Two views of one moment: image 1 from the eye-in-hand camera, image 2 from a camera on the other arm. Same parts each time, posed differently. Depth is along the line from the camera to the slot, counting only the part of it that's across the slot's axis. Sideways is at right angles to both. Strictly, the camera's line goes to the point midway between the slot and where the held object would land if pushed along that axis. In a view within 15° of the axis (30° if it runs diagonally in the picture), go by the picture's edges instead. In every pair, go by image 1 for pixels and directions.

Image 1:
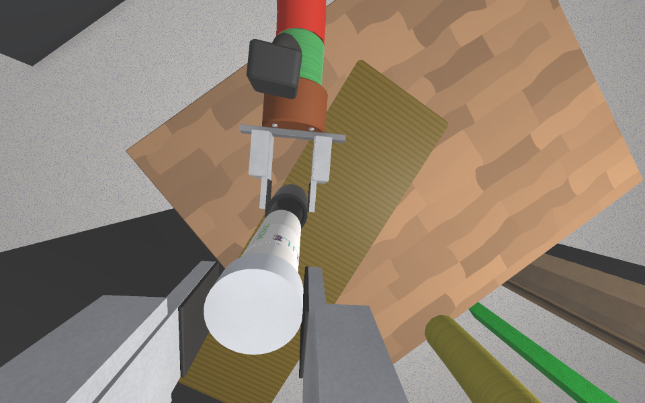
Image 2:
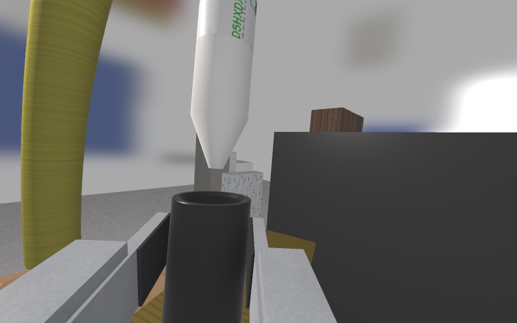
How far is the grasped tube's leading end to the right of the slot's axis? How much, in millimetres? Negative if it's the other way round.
0
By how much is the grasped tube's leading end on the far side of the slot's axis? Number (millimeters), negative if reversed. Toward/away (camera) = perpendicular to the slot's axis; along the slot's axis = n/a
0
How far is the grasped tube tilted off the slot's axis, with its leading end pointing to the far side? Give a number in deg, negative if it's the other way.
0
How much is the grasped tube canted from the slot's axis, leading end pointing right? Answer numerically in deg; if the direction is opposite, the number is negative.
0
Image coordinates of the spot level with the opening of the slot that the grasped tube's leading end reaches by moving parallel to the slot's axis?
(286, 214)

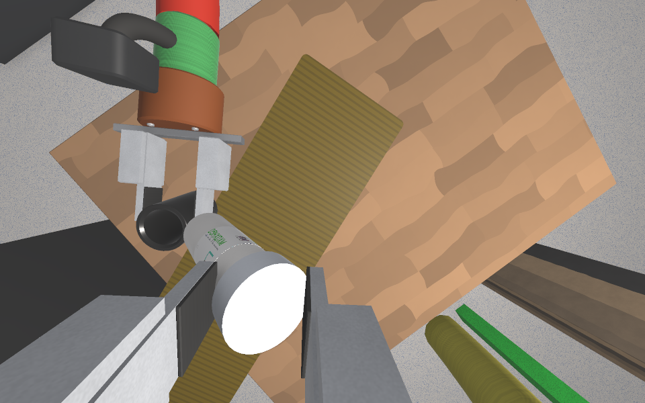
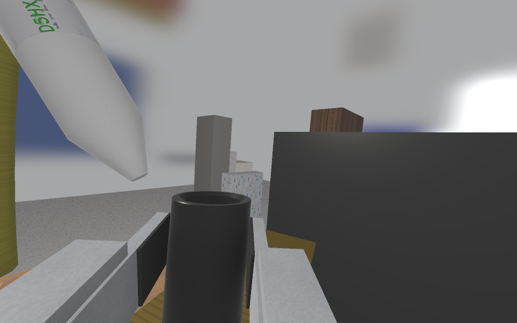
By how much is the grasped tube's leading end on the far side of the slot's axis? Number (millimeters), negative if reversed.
-31
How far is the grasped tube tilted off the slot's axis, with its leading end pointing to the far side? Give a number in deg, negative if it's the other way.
30
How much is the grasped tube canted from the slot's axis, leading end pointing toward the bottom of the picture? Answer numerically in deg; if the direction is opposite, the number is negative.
-17
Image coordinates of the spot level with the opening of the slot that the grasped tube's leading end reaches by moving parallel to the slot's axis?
(204, 220)

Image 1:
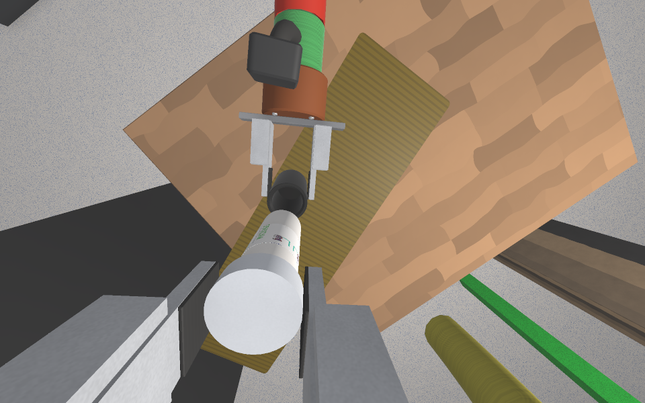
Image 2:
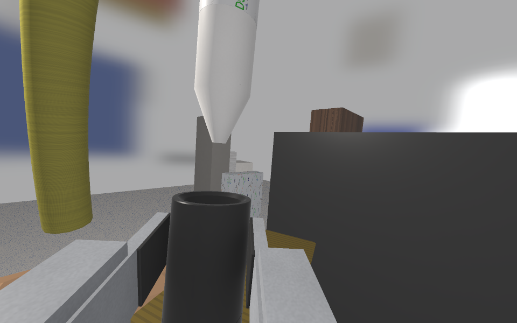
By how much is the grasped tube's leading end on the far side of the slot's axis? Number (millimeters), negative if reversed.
5
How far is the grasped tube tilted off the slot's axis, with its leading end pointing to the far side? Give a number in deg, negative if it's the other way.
7
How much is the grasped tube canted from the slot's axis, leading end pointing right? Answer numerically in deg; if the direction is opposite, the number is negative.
2
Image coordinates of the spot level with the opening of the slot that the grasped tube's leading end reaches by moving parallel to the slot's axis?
(287, 207)
